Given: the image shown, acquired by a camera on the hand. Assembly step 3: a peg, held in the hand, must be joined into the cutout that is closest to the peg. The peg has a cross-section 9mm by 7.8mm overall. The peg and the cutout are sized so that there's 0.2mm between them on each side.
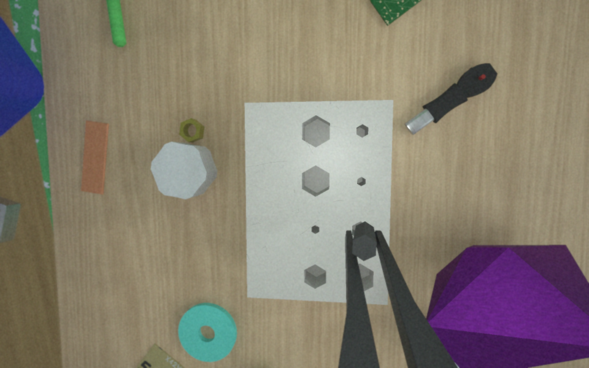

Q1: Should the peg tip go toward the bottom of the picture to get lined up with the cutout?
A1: yes
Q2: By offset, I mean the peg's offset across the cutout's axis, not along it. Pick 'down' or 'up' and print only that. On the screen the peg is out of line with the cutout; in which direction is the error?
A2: up
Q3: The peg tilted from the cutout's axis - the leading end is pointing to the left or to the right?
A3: right
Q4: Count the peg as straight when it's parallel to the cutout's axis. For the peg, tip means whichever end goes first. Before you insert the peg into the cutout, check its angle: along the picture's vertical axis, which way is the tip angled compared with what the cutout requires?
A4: Down
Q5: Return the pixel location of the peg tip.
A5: (364, 231)
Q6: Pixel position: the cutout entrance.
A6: (360, 230)
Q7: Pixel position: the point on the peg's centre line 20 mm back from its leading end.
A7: (364, 239)
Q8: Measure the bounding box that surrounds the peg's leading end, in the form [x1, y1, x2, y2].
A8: [355, 221, 373, 240]
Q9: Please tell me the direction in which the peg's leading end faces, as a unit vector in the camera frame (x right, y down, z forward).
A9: [0.22, -0.01, 0.98]
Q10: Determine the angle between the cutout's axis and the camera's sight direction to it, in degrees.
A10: 14
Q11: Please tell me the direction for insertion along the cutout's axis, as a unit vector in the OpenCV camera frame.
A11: [0.12, -0.09, 0.99]
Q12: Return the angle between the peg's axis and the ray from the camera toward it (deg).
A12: 9
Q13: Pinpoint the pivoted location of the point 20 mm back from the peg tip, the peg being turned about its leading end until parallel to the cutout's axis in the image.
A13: (369, 243)
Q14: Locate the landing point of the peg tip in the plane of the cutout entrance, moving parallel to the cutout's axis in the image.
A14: (360, 222)
